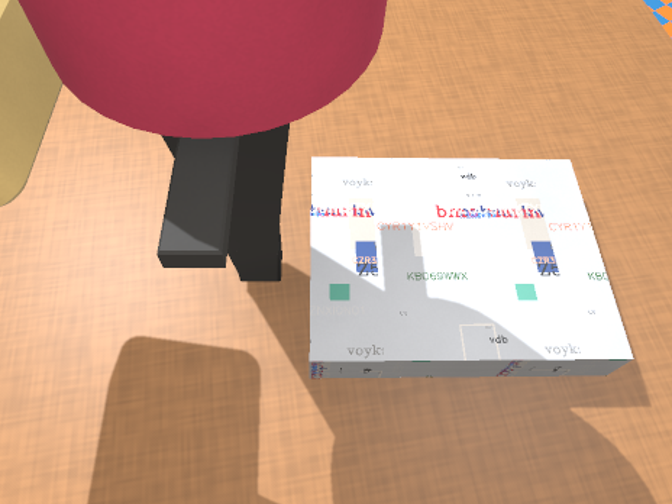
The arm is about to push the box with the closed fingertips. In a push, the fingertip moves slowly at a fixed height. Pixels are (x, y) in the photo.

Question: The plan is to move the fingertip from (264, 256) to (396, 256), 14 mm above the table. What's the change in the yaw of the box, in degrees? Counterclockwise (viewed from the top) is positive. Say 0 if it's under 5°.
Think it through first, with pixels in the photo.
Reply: In the photo, it goes mostly right.
The center of mass is at (450, 260). Projected to the push's height, it's at (452, 256).
The push's line passes through the center of mass.
Pushing right, through the center of mass, slides it with almost no turn.
Answer: 0
